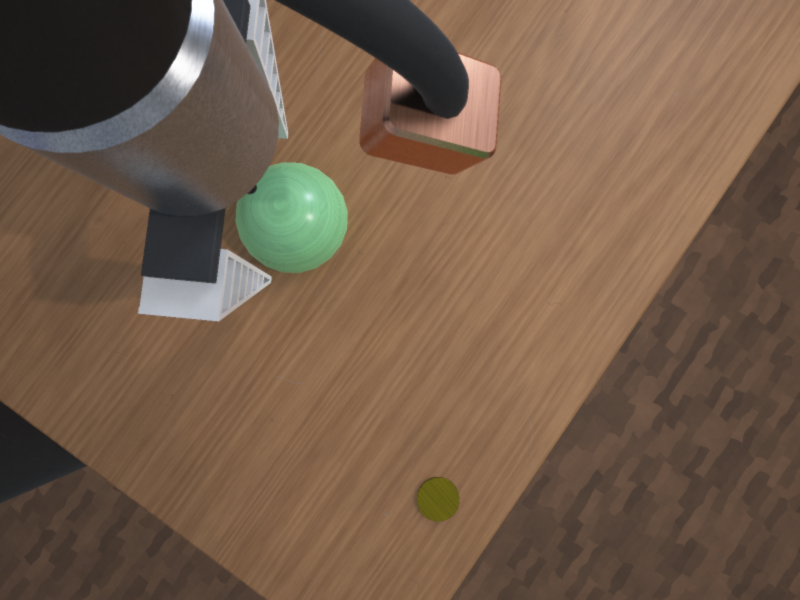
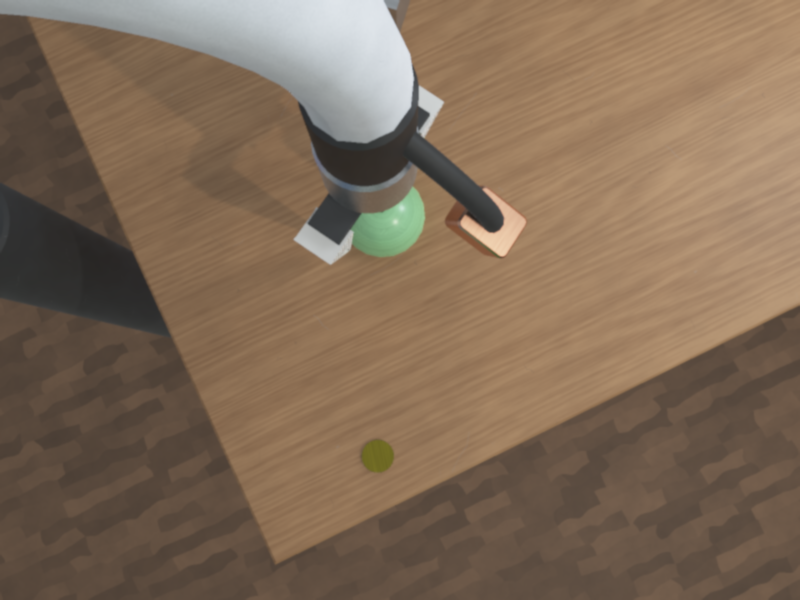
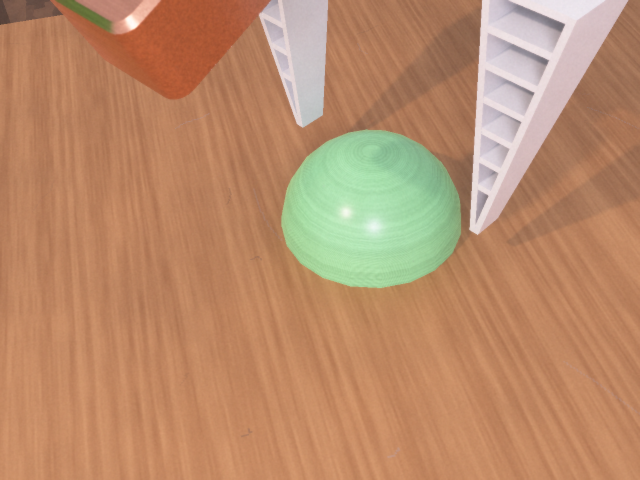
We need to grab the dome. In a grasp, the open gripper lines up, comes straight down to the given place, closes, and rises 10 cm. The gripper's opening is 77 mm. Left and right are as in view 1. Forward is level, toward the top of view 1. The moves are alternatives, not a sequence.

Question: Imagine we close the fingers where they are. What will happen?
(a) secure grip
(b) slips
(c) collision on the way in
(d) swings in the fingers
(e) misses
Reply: b

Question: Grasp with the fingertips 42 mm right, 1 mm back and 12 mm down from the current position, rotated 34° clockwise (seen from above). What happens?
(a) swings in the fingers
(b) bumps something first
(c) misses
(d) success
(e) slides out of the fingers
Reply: b

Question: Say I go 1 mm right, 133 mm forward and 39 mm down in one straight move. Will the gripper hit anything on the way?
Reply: Yes
